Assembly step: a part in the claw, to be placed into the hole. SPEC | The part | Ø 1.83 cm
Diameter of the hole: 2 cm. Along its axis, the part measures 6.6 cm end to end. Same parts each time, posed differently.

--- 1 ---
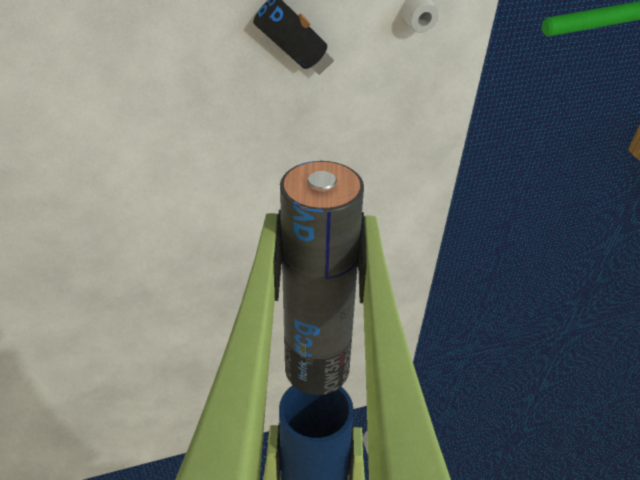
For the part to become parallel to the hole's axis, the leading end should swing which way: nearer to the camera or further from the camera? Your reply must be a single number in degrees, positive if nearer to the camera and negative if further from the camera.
0
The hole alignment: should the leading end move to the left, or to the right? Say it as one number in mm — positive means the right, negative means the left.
0
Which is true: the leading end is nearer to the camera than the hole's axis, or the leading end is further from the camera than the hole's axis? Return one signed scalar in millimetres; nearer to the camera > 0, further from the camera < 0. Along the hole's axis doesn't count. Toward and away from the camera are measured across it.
0
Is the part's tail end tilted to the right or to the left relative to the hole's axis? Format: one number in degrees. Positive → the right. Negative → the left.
0
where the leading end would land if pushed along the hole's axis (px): (316, 408)
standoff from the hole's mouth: 20 mm

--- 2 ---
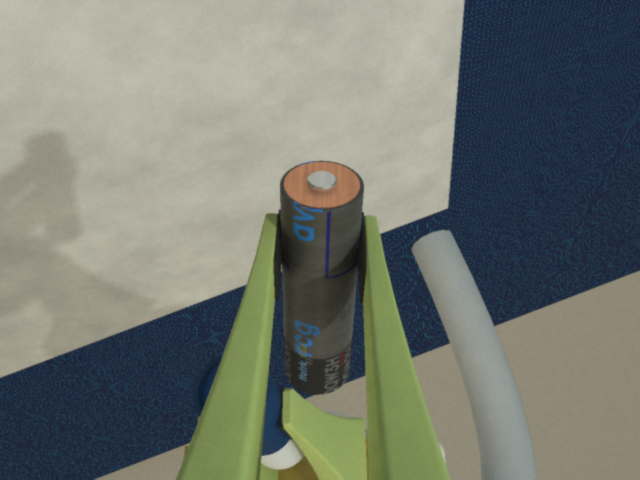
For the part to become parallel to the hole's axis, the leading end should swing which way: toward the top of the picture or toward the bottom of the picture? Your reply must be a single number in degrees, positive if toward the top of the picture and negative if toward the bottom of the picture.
20
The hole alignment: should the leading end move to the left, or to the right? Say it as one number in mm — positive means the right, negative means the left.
-26
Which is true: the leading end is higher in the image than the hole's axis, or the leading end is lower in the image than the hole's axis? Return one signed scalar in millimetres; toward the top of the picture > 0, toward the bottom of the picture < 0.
4
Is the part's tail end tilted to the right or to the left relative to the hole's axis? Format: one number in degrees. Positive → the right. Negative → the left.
10
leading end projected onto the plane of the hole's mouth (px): (319, 371)
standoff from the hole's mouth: 3 mm

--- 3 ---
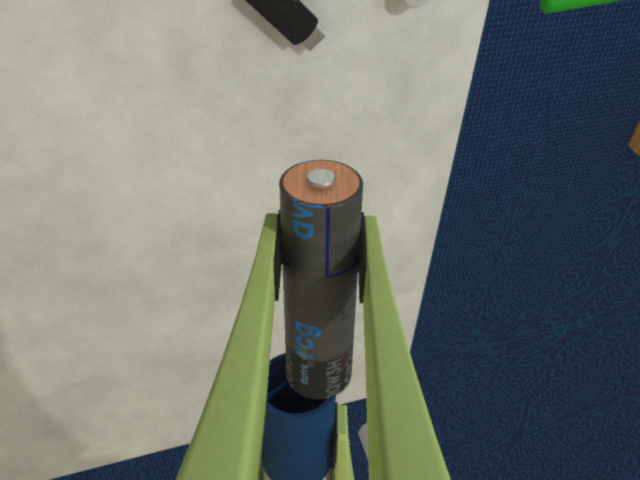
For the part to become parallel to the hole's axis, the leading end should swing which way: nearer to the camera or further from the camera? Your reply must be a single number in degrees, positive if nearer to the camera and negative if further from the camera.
-2
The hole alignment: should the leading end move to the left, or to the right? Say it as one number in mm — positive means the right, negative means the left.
-6
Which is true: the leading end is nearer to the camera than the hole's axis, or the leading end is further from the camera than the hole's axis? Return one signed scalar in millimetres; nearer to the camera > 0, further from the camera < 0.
-1
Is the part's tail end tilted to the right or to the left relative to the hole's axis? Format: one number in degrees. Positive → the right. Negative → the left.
-1
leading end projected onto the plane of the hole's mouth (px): (318, 381)
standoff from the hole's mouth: 4 mm

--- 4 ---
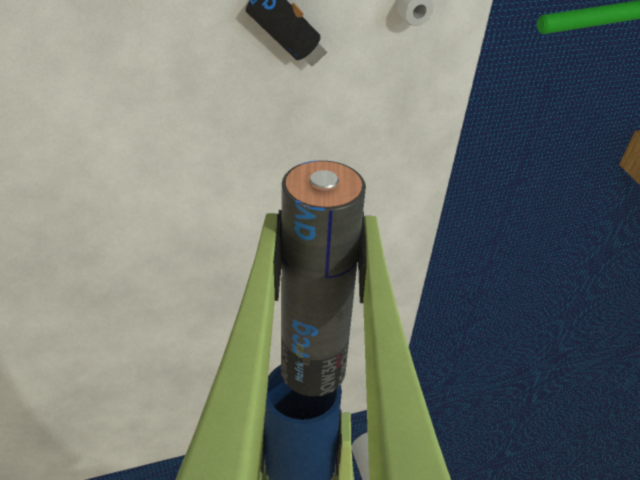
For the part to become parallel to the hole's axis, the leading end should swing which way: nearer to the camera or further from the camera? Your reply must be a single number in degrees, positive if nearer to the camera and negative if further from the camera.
1
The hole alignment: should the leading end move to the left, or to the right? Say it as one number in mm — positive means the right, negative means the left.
-3
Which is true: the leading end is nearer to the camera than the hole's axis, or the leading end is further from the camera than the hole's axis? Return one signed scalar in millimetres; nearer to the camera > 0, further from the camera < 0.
-1
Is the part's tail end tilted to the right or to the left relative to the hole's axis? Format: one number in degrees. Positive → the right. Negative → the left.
0
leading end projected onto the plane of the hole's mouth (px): (312, 387)
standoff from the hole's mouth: 8 mm

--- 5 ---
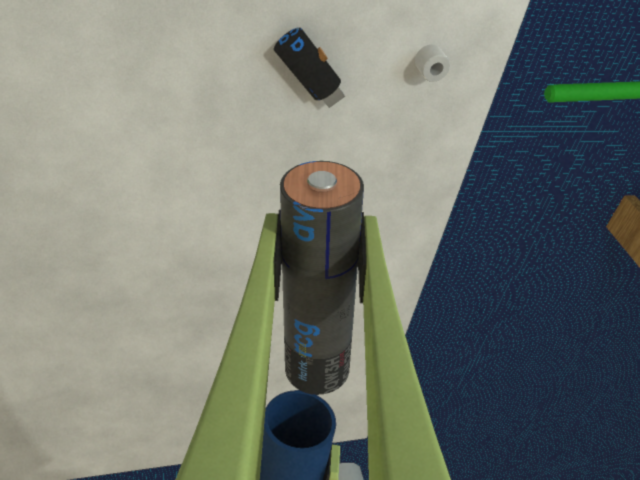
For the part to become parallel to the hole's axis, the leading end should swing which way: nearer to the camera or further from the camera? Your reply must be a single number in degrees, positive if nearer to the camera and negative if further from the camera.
4
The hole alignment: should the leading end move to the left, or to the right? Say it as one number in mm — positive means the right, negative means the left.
-2
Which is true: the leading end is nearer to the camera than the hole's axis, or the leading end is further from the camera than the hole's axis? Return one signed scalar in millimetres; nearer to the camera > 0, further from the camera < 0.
1
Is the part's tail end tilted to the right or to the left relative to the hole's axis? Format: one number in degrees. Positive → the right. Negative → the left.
-6
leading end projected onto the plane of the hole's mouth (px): (305, 423)
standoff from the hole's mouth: 26 mm

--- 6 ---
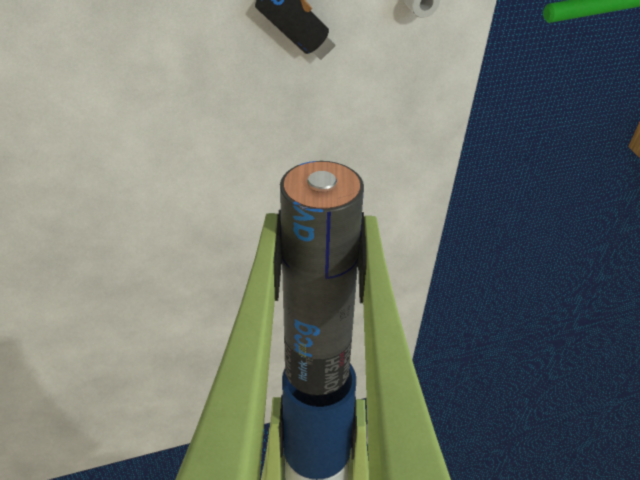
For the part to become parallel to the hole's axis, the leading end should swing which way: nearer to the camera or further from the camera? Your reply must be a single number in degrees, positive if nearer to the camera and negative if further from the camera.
0
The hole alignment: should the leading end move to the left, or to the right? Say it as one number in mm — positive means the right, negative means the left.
1
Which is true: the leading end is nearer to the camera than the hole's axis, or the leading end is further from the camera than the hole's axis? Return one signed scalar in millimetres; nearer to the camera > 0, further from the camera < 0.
6
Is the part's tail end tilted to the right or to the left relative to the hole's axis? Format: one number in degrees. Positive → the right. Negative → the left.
0
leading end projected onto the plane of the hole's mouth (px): (316, 395)
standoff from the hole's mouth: 13 mm

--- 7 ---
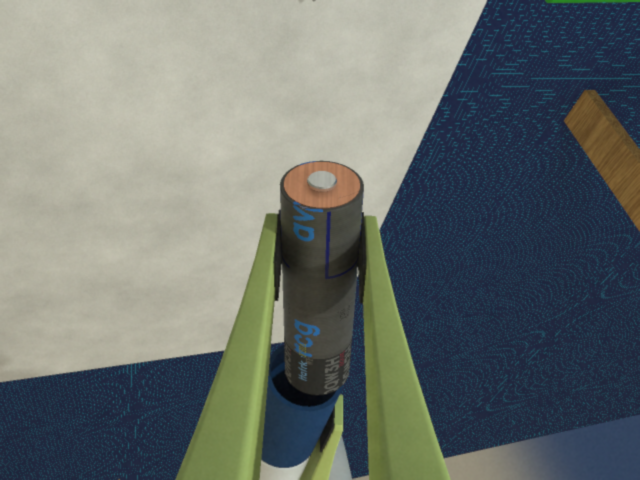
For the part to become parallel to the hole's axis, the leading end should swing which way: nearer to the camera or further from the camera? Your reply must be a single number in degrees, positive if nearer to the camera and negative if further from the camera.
-3
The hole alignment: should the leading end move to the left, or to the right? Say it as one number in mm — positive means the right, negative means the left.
-3
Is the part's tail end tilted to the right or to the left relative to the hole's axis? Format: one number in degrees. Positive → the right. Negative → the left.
-12
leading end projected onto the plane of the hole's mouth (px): (314, 375)
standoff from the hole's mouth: 4 mm

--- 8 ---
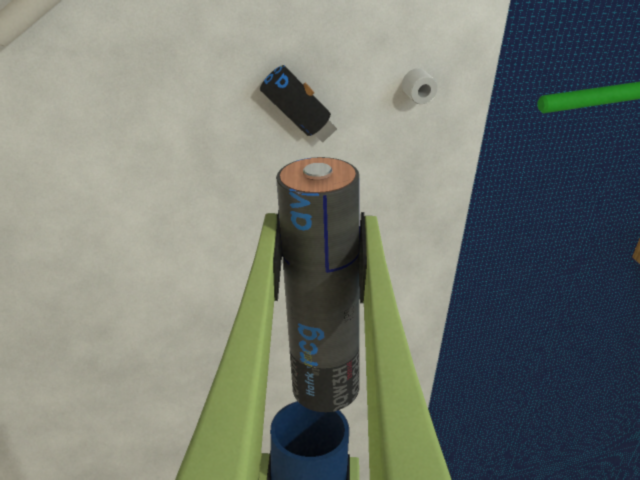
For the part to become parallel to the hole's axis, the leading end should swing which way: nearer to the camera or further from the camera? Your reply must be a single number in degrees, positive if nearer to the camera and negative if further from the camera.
1
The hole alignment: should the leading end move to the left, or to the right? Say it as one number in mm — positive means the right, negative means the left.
-4
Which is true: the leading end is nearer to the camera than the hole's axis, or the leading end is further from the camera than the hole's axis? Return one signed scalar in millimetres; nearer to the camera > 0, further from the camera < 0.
0
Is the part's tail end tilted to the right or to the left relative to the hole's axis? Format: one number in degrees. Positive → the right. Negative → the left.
-3
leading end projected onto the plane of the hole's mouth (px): (324, 429)
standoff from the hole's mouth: 16 mm
